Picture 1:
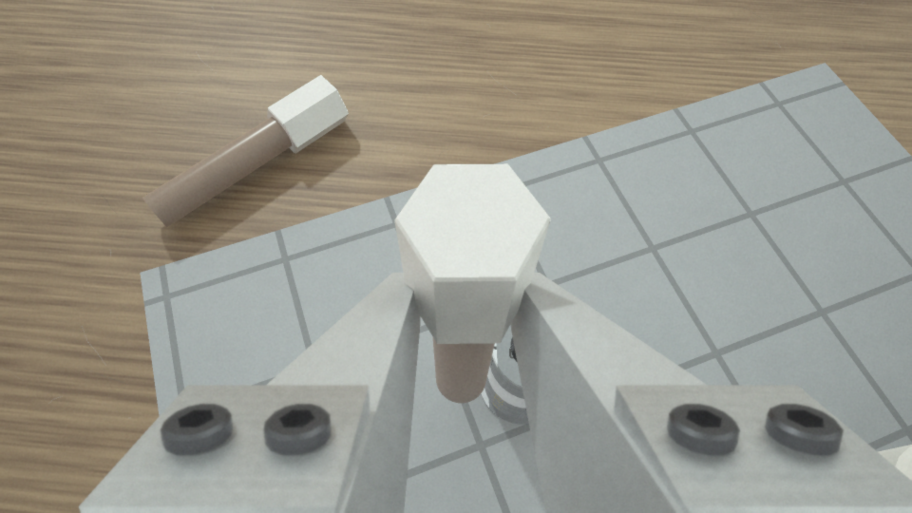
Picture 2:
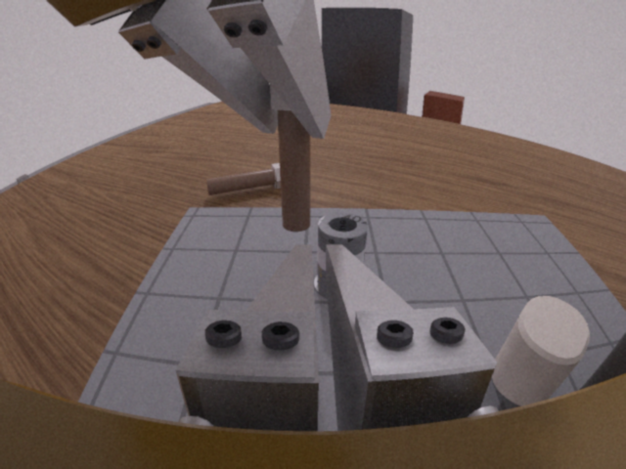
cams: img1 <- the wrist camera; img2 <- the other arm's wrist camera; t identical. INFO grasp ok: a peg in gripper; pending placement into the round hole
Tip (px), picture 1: [461, 377]
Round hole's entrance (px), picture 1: [535, 347]
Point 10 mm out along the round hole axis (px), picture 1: [539, 337]
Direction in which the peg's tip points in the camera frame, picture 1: [0.00, 0.45, 0.89]
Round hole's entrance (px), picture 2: [343, 224]
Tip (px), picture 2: [296, 224]
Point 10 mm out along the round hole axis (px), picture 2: [343, 209]
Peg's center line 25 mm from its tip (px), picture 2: [295, 186]
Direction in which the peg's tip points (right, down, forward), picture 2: [0.01, 0.84, 0.55]
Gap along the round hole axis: 0.2 mm
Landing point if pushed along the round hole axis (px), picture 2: [296, 224]
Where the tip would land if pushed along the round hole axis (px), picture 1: [461, 377]

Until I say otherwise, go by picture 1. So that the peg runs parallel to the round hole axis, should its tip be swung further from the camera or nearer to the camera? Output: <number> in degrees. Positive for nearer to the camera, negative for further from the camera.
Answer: 0

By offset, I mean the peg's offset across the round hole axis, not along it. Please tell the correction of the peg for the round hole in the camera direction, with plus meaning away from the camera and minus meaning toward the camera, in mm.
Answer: +17.8 mm

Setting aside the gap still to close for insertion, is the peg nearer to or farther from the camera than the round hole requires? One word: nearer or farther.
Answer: nearer

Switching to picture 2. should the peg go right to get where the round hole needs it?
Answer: yes

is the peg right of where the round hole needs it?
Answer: no
